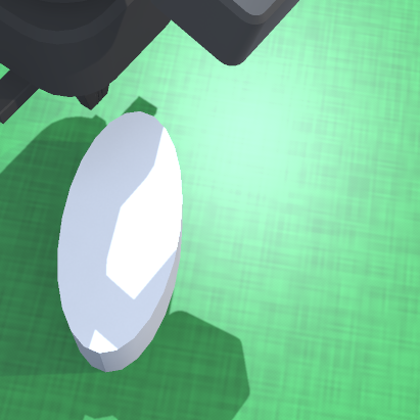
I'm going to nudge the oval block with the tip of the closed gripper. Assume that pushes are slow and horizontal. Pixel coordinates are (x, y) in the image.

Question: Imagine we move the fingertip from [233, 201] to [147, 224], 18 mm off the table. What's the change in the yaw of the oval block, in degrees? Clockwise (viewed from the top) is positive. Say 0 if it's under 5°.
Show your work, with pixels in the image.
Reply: In the image, it goes mostly left.
The center of mass is at [123, 238]. Projected to the push's height, it's at [122, 231].
The push's line passes through the center of mass.
Pushing left, through the center of mass, slides it with almost no turn.
Answer: 0
